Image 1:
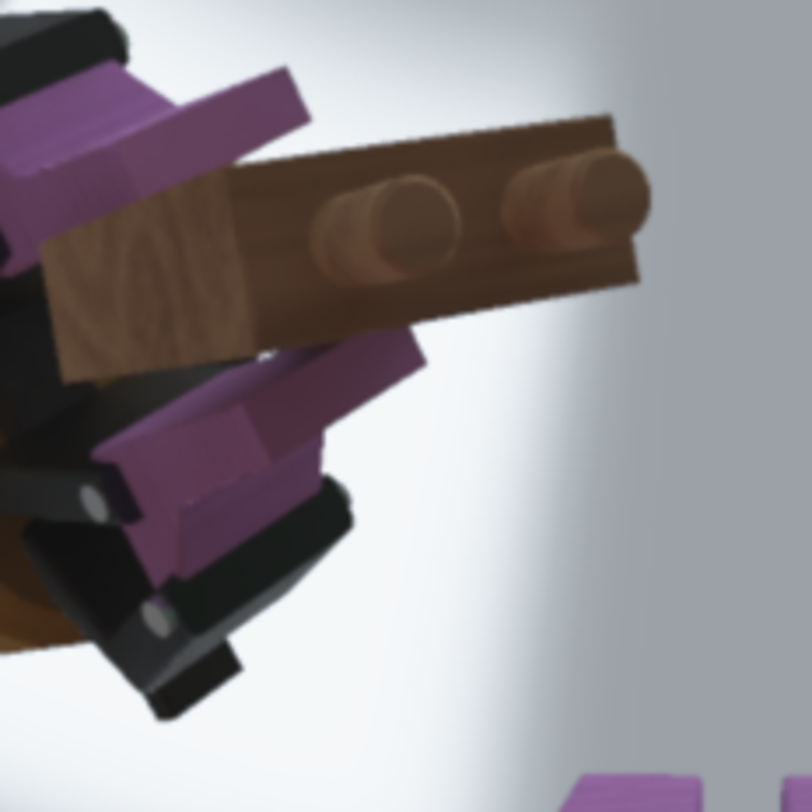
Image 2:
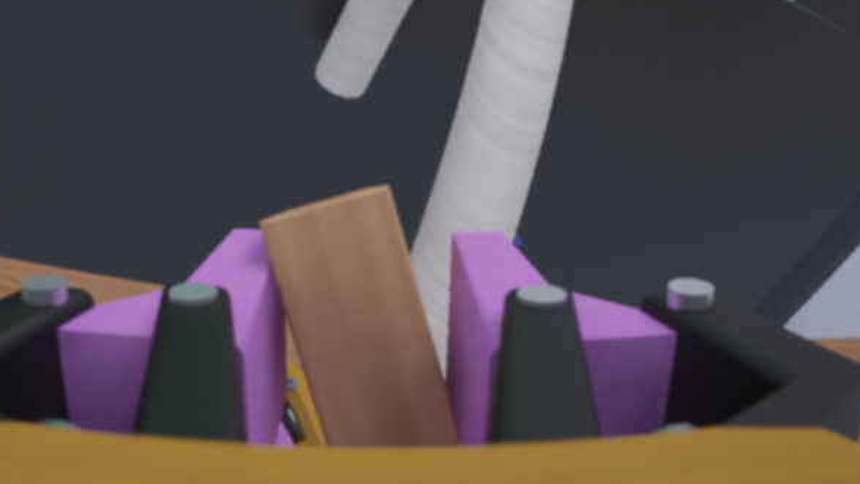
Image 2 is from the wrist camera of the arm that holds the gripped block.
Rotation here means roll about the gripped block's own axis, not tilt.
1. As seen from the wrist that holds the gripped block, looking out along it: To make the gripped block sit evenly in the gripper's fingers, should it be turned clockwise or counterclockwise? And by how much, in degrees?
Clockwise, 16°
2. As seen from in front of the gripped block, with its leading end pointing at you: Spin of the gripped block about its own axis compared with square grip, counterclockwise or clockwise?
Clockwise
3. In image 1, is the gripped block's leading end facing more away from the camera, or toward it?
Toward
